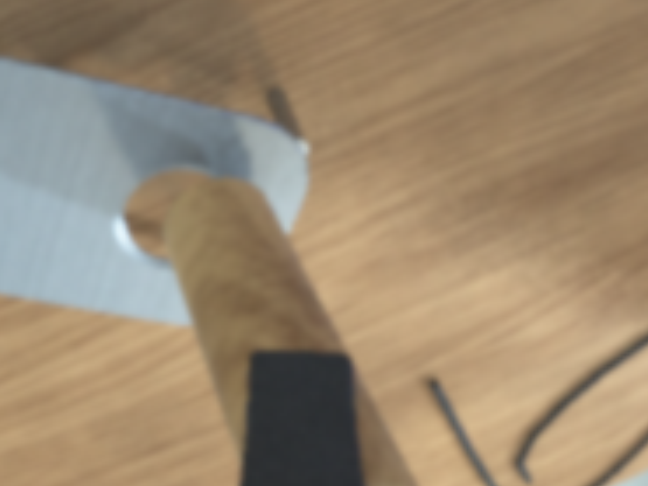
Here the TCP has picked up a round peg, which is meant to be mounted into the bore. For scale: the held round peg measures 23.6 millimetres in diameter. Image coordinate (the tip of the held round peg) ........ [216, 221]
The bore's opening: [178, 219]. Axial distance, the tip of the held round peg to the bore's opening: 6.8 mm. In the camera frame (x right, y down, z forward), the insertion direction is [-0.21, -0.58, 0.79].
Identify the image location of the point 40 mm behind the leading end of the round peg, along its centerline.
[268, 341]
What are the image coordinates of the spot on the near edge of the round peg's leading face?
[209, 182]
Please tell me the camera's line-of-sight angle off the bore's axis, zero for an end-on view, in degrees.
35.0°
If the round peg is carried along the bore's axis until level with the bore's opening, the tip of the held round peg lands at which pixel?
[212, 203]
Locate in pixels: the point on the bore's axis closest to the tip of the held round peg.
[181, 237]
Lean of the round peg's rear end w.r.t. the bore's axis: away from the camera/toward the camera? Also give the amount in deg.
toward, 0.6°
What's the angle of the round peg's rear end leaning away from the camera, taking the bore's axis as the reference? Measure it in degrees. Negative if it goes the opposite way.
-0.6
